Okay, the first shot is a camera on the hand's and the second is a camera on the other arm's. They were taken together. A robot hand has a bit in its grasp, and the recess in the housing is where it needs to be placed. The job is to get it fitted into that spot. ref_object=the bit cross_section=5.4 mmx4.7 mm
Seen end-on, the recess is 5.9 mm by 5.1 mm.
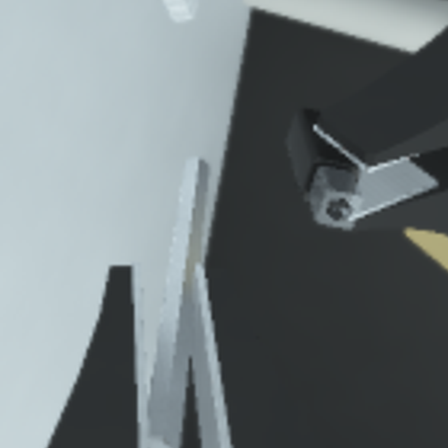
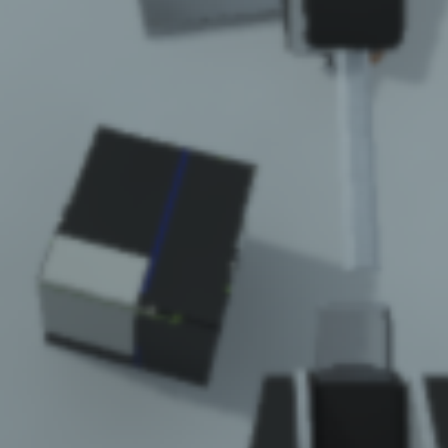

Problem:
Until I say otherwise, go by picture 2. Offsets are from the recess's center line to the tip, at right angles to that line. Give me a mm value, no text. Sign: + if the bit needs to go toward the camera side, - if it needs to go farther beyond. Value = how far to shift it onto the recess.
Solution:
30.9

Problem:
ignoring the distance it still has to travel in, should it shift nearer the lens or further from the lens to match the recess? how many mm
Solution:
nearer the lens, 30.9 mm

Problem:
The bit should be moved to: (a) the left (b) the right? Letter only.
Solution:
a

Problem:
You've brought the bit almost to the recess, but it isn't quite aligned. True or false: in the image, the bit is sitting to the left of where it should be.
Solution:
False

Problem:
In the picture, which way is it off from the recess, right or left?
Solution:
right

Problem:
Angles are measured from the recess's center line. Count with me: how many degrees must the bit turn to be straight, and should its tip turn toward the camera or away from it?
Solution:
7.7 degrees, away from the camera.

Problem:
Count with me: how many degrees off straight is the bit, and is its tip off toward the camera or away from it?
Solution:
7.7 degrees, toward the camera.

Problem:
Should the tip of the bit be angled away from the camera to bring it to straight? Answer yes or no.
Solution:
yes
